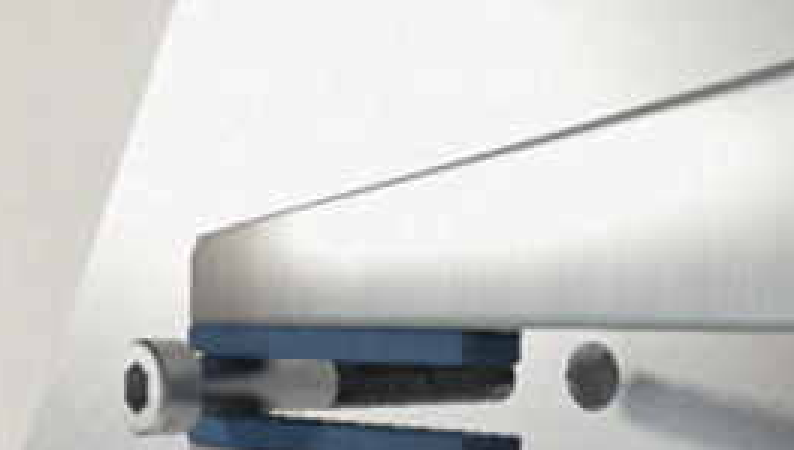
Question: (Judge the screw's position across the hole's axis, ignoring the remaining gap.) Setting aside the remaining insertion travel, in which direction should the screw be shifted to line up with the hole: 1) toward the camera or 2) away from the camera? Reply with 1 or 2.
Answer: 1
